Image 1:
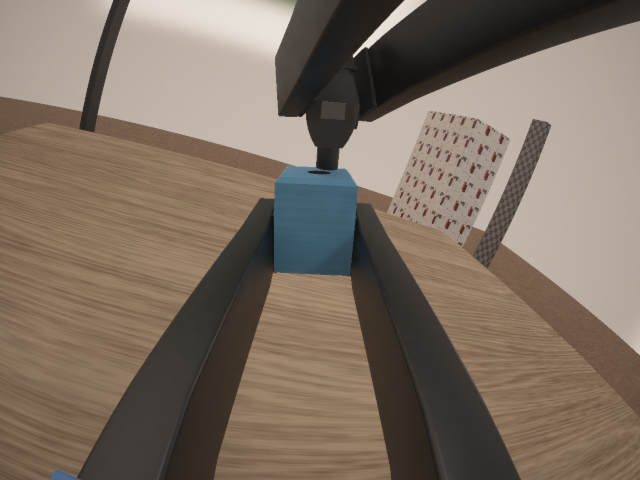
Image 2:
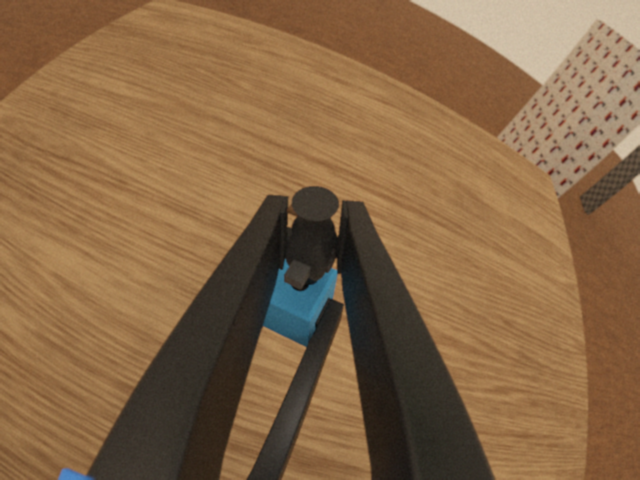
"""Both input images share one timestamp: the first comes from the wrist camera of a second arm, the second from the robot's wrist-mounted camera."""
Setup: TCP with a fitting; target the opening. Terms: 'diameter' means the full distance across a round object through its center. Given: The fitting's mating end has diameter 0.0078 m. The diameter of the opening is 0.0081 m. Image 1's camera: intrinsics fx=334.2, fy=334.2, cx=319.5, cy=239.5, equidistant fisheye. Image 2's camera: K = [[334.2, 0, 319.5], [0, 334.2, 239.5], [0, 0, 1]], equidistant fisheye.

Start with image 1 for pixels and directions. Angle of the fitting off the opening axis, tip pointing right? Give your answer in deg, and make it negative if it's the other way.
-1.2
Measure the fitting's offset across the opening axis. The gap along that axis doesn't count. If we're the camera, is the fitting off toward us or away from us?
away from us
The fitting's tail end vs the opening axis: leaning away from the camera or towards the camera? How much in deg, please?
towards, 2.7°
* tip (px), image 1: (326, 168)
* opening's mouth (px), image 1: (319, 172)
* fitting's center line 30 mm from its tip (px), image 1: (333, 82)
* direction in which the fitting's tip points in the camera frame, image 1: [-0.07, 0.92, 0.39]
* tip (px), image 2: (309, 277)
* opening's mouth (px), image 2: (300, 283)
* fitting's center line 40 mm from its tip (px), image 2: (314, 217)
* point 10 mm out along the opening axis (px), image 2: (300, 270)
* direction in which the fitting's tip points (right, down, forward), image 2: [-0.06, 0.60, 0.80]
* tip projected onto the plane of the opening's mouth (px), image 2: (309, 279)
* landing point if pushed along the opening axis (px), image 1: (326, 171)
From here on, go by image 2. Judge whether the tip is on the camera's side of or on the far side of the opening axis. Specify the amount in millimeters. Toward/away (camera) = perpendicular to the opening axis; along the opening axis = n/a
far side, 2.5 mm
